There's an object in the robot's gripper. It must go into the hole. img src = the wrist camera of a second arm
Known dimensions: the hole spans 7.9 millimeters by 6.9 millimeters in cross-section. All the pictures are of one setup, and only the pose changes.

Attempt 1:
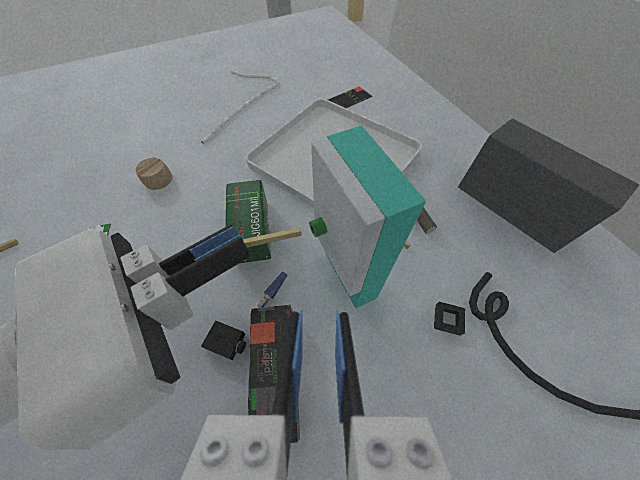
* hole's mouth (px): [312, 229]
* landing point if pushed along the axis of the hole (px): [311, 227]

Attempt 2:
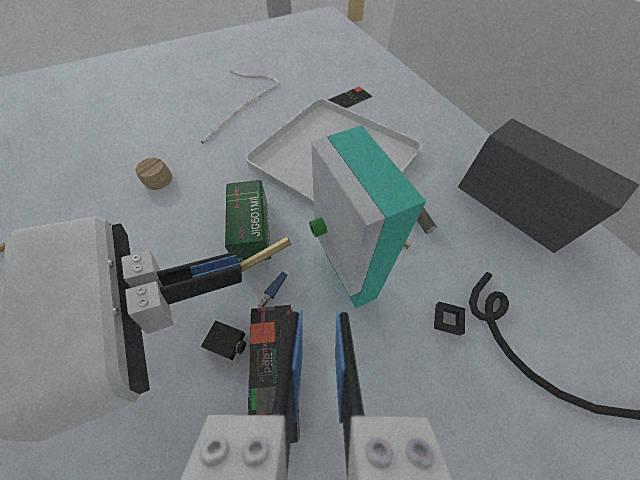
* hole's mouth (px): [312, 229]
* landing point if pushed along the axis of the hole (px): [312, 231]

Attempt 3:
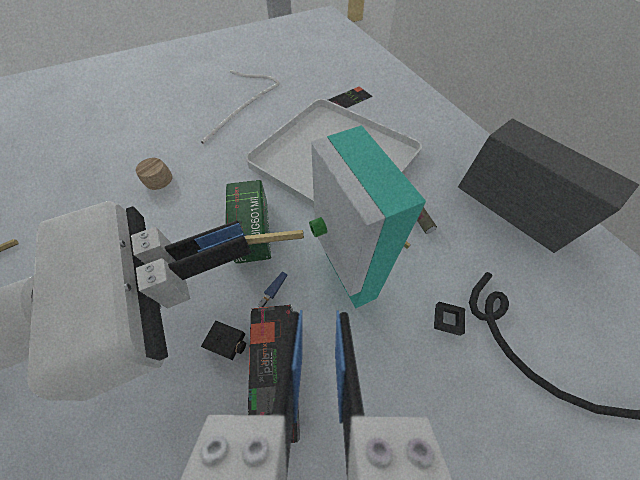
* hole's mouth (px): [312, 229]
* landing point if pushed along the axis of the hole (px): [312, 230]

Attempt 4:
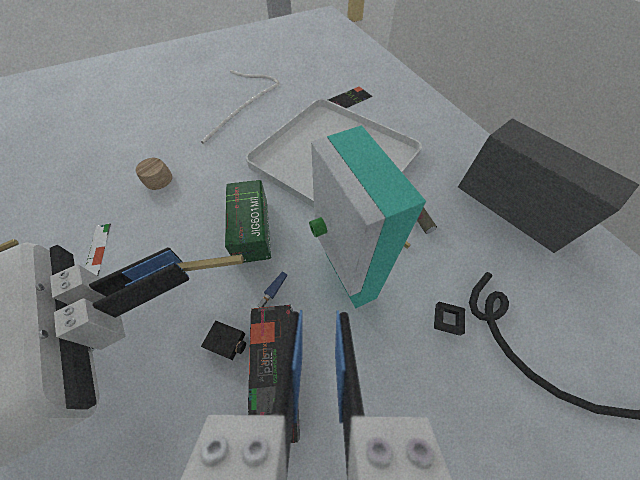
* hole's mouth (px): [312, 229]
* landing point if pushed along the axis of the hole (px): [312, 231]

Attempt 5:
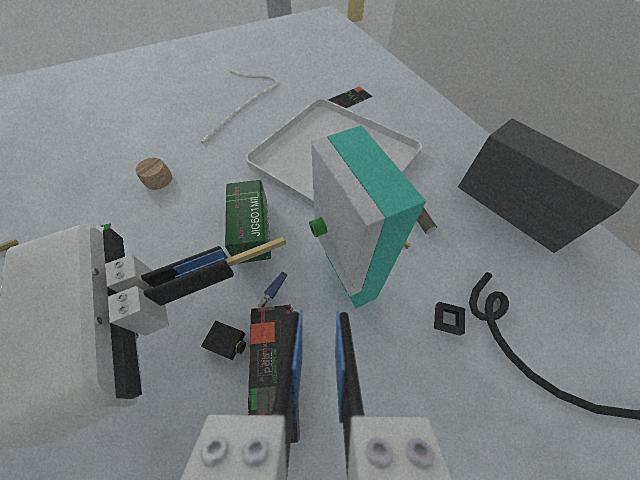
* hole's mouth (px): [312, 229]
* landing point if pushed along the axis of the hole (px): [312, 229]

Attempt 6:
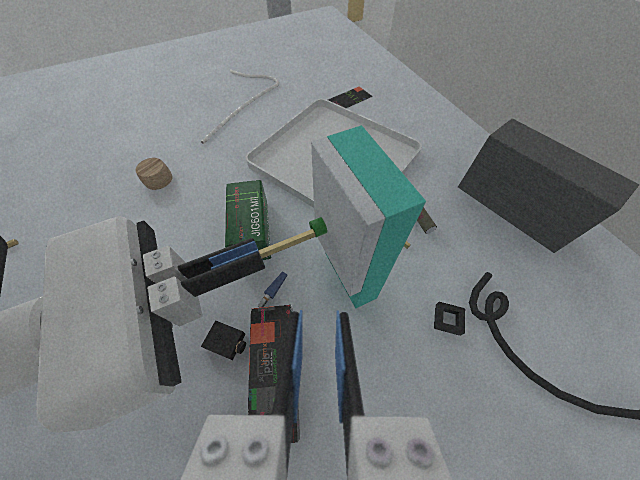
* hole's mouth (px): [312, 229]
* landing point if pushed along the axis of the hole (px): [314, 232]
